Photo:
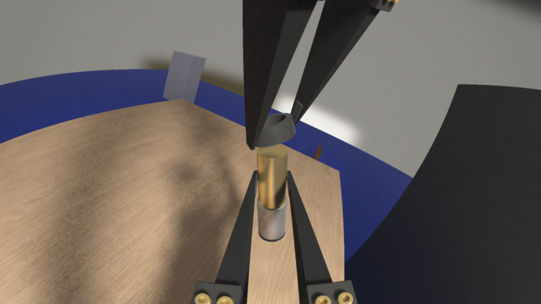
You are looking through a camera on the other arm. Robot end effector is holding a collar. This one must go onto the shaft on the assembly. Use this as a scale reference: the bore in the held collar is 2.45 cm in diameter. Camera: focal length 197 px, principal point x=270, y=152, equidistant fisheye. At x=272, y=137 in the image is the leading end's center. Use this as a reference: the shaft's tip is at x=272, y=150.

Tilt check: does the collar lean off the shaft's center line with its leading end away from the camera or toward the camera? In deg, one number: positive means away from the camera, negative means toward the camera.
-1.3

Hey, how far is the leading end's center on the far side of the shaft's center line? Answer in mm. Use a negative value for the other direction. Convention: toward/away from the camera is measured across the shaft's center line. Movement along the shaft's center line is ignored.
-0.8

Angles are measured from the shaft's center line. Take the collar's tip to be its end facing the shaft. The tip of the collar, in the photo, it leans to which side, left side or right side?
right

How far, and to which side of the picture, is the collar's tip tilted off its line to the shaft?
14.8° to the right
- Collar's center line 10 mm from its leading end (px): x=269, y=123
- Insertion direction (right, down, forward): [0.00, 0.90, 0.43]
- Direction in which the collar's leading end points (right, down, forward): [0.25, 0.88, 0.40]
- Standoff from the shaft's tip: 11.0 mm
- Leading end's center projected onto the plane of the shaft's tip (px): x=272, y=151
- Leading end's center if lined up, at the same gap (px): x=272, y=136
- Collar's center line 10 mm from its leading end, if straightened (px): x=273, y=123
